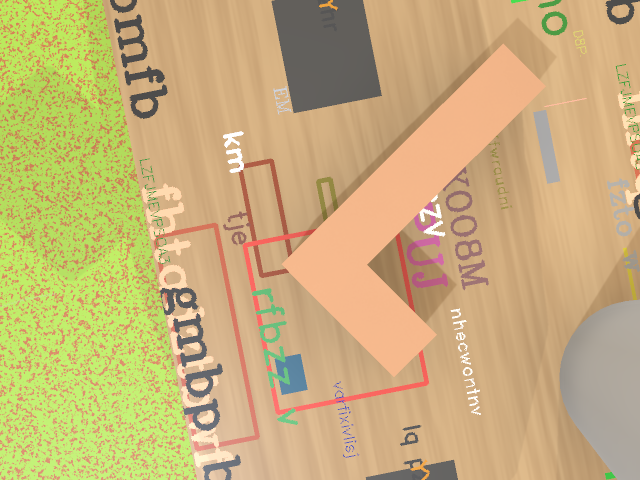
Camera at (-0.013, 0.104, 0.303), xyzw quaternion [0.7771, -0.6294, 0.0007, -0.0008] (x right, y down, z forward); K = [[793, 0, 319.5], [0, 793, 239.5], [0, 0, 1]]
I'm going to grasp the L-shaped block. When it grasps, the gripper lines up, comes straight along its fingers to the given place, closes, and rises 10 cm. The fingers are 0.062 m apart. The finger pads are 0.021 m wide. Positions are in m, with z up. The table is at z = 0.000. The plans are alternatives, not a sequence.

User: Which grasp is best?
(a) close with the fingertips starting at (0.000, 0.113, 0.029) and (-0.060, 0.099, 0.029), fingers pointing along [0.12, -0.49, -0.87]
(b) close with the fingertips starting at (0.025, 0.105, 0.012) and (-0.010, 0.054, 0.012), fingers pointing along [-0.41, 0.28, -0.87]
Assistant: (b)

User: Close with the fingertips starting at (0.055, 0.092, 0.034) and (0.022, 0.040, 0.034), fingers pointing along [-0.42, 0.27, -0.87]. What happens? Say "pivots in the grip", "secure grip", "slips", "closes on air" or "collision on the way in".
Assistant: secure grip

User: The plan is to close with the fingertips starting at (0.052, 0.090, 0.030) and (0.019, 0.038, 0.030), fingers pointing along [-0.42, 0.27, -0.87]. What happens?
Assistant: It's held firmly, and lifts cleanly.

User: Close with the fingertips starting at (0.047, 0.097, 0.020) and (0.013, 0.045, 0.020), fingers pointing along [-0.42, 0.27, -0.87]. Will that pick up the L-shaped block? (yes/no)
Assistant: yes

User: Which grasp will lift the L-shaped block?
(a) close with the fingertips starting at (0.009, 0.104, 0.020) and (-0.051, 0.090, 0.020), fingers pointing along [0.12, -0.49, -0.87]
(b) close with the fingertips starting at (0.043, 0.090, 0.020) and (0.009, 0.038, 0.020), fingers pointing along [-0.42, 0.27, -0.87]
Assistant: (b)

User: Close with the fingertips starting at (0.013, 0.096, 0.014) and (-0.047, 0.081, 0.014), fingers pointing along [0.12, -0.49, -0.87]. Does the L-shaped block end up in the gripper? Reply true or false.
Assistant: false

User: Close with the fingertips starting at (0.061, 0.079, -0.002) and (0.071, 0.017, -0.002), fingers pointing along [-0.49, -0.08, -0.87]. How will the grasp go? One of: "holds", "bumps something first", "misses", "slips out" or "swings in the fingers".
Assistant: bumps something first

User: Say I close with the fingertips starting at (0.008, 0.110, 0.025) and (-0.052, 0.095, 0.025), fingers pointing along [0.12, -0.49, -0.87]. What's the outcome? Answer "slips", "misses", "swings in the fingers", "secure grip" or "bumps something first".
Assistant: slips

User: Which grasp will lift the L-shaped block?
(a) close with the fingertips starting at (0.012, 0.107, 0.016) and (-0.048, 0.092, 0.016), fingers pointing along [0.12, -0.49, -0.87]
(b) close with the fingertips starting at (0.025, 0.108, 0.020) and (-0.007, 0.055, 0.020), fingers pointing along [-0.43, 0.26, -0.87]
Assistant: (b)
